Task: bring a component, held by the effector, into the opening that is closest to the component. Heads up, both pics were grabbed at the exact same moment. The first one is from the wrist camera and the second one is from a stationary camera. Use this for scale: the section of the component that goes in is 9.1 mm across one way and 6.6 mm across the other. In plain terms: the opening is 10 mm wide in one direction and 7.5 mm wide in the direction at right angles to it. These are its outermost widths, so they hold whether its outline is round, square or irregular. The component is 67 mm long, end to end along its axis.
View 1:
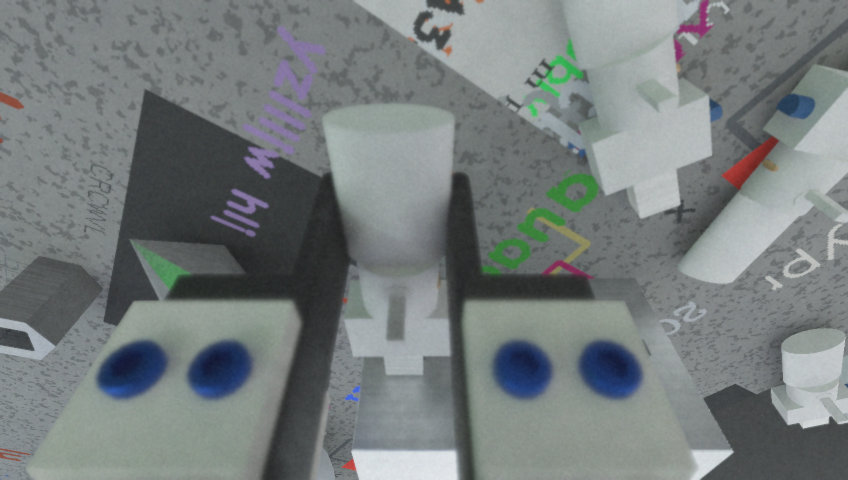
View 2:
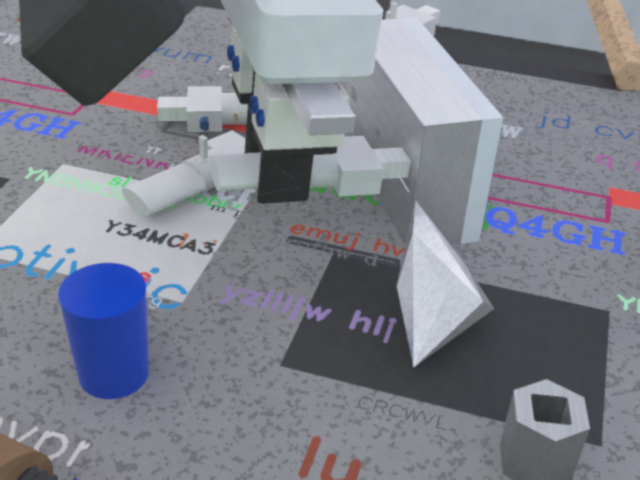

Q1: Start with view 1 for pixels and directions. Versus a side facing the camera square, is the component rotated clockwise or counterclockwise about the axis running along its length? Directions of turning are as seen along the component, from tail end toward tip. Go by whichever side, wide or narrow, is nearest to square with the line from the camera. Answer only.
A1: clockwise
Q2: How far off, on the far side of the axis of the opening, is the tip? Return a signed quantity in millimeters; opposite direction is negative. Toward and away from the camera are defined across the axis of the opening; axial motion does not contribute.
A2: -5.4
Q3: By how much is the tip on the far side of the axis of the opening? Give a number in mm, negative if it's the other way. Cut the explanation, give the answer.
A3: -5.4
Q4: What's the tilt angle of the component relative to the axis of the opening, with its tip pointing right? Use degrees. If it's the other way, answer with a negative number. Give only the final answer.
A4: 0.6
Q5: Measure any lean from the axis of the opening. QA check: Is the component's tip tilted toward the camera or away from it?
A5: The tip is tilted 4.0° away from the camera.
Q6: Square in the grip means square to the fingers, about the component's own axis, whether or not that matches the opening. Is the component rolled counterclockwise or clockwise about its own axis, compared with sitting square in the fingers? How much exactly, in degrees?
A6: 0.3° counterclockwise
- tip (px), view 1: (405, 363)
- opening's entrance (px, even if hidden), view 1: (406, 346)
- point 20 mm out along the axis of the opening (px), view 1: (404, 296)
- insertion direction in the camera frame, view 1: [0.00, 0.76, 0.65]
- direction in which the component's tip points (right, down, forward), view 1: [0.00, 0.71, 0.70]
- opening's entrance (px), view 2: (404, 175)
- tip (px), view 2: (405, 162)
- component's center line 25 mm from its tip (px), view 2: (337, 166)
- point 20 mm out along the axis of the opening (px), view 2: (351, 181)
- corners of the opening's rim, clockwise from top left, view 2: (401, 158), (410, 173), (408, 191), (399, 176)
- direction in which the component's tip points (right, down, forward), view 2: [0.96, -0.08, 0.28]
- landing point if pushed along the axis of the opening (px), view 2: (406, 162)
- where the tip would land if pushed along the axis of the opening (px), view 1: (405, 364)
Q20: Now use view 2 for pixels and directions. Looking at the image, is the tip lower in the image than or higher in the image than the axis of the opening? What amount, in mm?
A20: 4.4 mm higher
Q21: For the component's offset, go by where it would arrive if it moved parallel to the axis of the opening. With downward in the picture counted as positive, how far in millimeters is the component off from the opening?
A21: -4.4 mm
